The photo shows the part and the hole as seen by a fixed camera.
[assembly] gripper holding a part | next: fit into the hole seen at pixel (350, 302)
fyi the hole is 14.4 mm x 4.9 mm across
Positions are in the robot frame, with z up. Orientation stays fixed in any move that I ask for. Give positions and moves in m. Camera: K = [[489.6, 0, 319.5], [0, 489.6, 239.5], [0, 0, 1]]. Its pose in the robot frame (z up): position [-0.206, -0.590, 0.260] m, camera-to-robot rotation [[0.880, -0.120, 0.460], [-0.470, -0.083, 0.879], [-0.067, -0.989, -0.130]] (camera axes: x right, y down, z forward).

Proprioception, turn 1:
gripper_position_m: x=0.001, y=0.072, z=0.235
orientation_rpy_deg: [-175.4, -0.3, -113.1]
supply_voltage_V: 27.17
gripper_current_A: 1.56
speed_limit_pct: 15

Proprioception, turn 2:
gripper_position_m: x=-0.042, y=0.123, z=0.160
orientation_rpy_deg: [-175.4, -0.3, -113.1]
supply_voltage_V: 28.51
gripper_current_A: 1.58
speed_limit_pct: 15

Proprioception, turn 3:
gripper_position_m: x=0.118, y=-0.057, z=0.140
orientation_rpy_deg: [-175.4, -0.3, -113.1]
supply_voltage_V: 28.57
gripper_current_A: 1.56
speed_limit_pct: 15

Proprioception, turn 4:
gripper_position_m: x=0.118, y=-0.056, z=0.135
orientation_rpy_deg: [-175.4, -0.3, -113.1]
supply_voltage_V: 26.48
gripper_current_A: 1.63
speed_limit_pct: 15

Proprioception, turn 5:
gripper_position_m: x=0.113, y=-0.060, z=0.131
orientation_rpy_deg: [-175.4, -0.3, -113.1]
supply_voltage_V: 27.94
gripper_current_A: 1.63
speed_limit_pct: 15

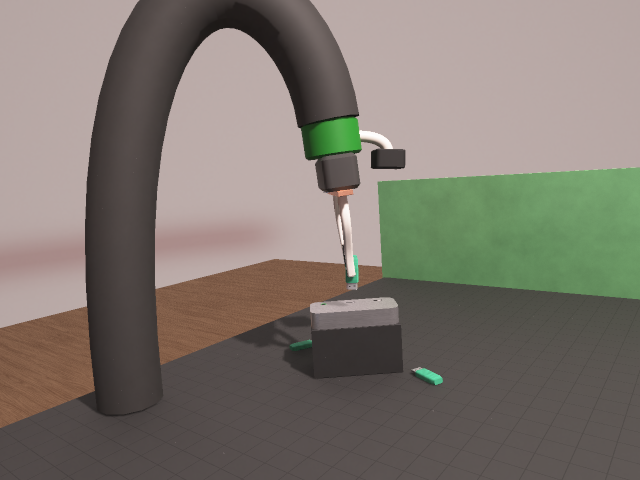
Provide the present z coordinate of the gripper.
0.131
